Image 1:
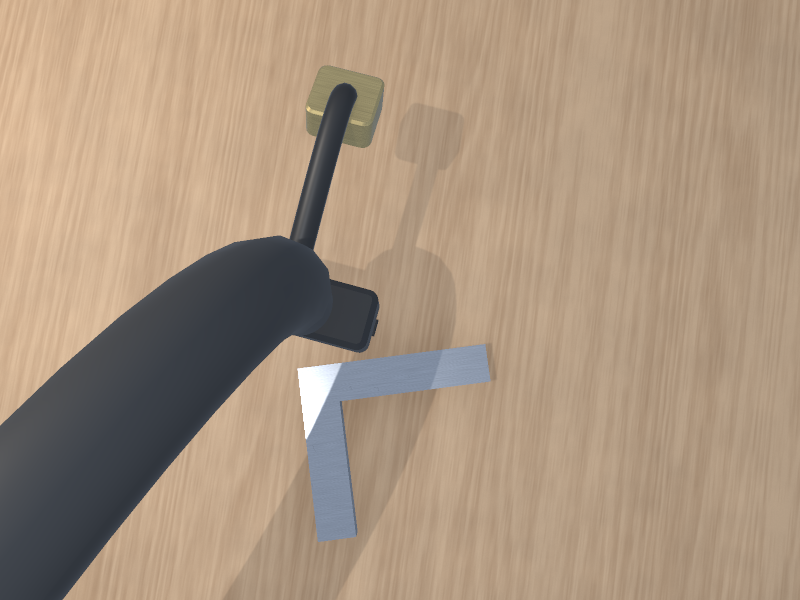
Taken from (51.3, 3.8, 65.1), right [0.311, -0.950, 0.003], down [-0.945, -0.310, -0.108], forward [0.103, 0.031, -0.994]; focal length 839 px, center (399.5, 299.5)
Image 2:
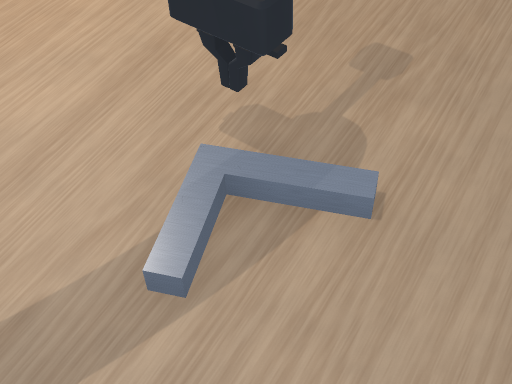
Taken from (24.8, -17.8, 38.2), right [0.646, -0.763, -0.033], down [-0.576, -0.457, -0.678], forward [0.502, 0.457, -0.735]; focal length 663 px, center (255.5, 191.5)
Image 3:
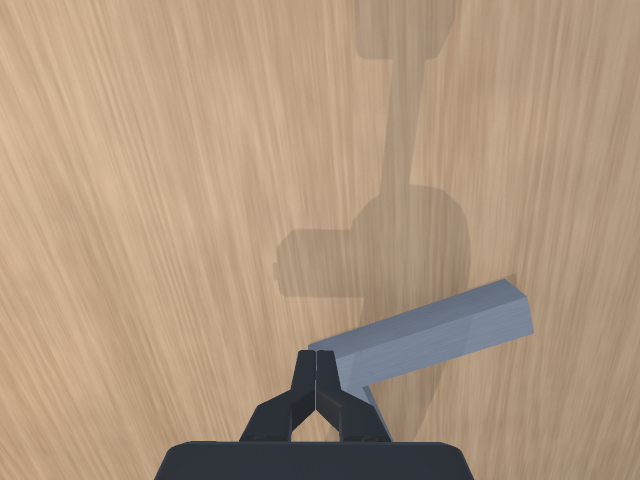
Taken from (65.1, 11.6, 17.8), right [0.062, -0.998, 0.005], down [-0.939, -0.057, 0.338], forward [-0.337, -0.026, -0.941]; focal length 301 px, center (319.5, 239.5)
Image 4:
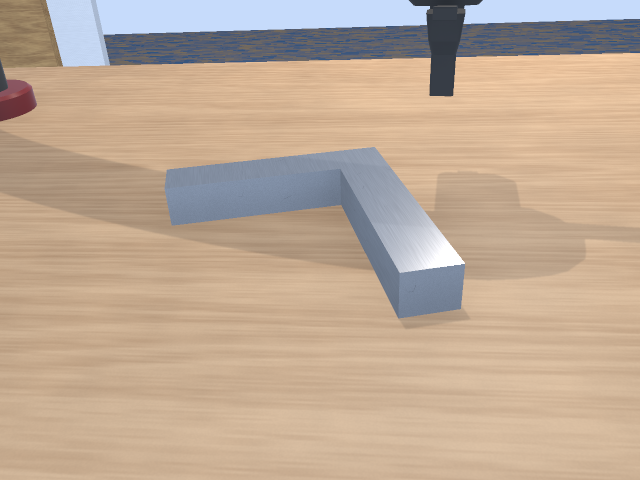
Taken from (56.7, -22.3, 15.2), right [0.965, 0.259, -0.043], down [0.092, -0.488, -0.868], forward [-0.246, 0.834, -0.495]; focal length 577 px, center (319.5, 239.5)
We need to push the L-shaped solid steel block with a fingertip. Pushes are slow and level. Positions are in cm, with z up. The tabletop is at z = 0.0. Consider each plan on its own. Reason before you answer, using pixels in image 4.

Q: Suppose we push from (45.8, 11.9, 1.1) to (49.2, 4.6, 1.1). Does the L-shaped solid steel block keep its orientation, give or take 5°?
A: Center of mass: (326, 203)
Path: (303, 158) to (327, 211)
Looking along the push, its line passes 0.1 cm right of the center of mass.
That leaves almost no lever to turn it.
Answer: Yes

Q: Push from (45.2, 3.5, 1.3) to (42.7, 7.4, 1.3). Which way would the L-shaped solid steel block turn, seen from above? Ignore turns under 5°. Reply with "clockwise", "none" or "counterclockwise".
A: Center of mass: (326, 203)
Path: (249, 211) to (234, 179)
Looking along the push, its line passes 4.2 cm left of the center of mass.
Pushing on the left turns it clockwise.
Answer: clockwise

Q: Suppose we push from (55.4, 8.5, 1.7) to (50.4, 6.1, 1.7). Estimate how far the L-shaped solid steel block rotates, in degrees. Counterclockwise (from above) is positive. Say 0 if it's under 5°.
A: Center of mass: (326, 203)
Path: (450, 179) to (354, 190)
The line of the push goes through the center of mass.
That leaves almost no lever to turn it.
Answer: 0
